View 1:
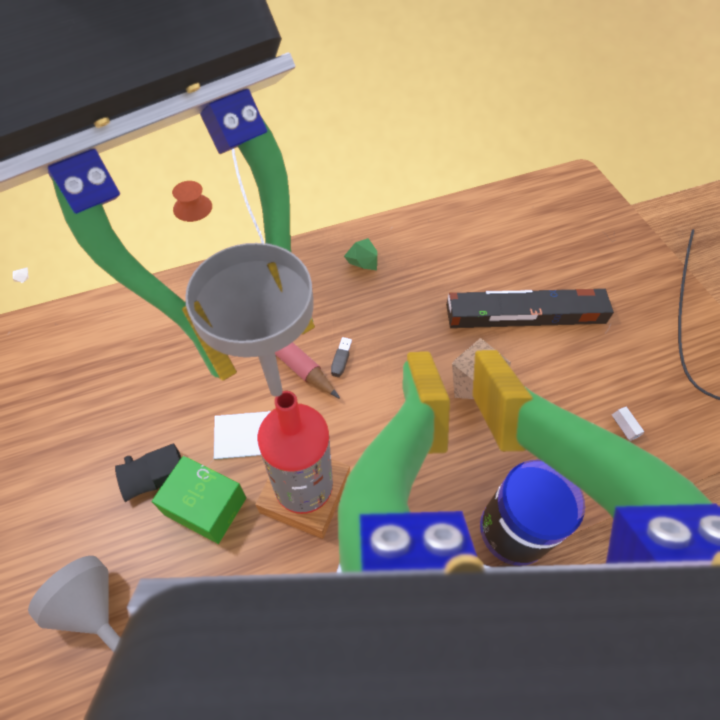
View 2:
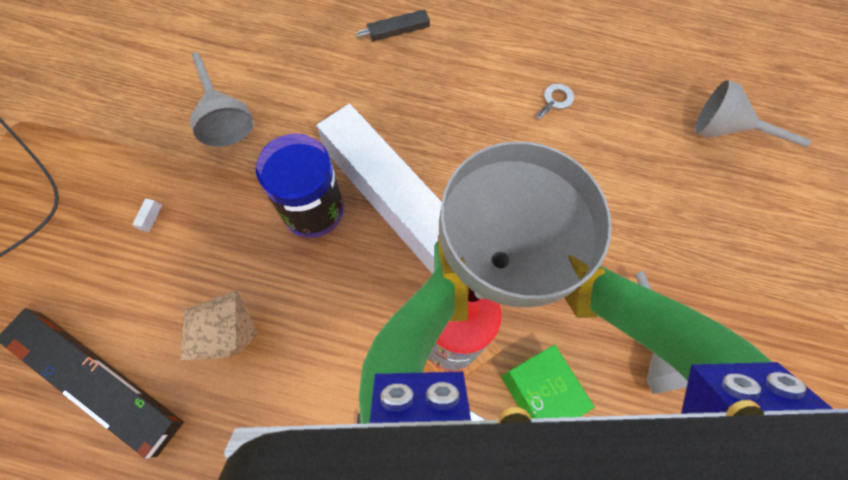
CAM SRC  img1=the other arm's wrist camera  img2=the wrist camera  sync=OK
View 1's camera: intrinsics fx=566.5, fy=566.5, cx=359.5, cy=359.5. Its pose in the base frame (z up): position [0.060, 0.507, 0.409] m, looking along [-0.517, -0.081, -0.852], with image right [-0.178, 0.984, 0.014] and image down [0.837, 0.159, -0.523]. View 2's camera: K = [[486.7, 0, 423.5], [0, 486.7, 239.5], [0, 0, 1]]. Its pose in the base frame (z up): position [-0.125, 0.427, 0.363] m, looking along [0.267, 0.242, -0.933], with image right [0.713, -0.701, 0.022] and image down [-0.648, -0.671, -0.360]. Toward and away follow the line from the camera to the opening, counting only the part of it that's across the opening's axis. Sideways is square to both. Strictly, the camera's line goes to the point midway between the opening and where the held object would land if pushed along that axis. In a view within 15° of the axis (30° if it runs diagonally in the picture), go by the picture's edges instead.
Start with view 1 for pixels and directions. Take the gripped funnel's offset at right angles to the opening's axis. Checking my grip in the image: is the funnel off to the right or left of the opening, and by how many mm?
Left, 4 mm

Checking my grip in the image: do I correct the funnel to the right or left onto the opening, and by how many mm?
Right, 4 mm

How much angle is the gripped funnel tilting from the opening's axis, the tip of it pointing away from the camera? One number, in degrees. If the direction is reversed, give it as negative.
0

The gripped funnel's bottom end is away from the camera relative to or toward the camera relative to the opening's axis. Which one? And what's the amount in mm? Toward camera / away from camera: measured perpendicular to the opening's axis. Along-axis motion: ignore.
1 mm away

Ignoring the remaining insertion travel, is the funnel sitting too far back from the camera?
Yes.

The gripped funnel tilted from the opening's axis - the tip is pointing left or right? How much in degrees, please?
1° right

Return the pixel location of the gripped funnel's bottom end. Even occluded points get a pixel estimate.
(276, 391)

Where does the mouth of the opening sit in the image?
(285, 400)

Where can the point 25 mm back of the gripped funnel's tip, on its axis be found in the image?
(269, 365)

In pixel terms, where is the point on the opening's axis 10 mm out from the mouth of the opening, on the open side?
(283, 391)

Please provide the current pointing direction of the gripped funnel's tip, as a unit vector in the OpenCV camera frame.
[0.00, 0.51, 0.86]

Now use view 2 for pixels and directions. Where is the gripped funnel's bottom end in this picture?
(481, 292)

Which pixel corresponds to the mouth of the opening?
(472, 292)

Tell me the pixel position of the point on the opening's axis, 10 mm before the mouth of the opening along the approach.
(474, 286)

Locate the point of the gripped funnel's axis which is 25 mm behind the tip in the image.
(491, 275)

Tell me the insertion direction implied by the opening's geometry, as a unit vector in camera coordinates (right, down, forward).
[-0.02, 0.36, 0.93]

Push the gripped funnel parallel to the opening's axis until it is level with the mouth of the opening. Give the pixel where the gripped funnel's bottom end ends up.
(478, 297)

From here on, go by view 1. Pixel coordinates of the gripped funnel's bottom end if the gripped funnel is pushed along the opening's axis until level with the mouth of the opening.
(278, 399)

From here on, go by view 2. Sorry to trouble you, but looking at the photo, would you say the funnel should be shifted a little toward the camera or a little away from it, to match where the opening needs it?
away
